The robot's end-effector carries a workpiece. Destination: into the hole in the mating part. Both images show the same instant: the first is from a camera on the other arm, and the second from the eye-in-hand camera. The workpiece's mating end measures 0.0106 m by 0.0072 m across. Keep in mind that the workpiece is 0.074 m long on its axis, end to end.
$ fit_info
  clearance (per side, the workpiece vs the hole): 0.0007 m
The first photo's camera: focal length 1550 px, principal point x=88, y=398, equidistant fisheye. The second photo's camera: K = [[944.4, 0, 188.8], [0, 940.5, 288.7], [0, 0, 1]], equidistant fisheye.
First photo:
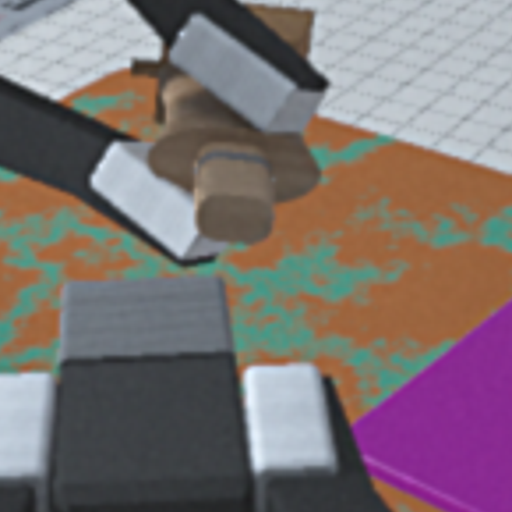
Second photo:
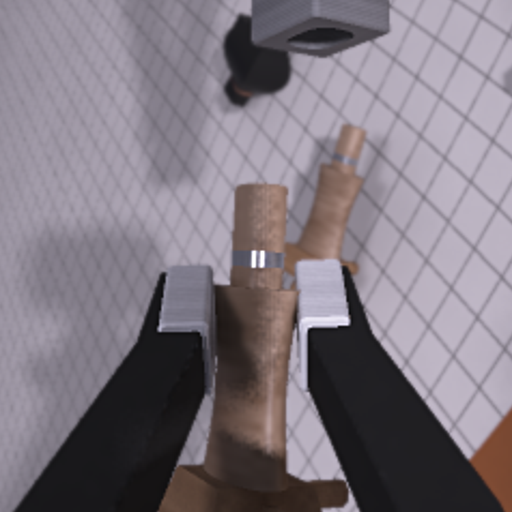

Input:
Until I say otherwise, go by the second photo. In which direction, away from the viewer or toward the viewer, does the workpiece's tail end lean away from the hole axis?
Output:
away
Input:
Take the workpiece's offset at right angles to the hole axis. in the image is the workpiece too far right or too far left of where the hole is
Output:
too far left
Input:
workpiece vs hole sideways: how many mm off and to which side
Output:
10.0 mm, left
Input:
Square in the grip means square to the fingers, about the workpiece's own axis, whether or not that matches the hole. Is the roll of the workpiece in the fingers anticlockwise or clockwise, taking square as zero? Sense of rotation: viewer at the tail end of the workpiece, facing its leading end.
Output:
clockwise
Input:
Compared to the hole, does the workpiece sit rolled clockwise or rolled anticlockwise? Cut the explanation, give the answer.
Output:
anticlockwise
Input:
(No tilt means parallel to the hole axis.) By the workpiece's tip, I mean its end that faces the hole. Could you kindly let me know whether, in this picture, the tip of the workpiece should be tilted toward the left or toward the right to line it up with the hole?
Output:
The tip should be tilted toward the left.
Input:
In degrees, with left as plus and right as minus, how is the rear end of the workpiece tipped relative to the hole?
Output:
+3°
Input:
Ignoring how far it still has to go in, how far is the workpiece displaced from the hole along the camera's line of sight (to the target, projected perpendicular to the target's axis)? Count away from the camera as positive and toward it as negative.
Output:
+8.0 mm
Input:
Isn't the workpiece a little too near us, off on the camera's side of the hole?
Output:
No
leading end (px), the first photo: x=234, y=219
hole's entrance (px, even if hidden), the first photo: x=145, y=336
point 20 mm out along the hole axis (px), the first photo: x=141, y=261
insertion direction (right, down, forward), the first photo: [-0.01, 0.51, -0.86]
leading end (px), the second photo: x=261, y=186
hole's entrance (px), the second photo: x=320, y=38
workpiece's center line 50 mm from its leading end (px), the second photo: x=244, y=477
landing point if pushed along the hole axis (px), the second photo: x=261, y=52
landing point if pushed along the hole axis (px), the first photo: x=249, y=303
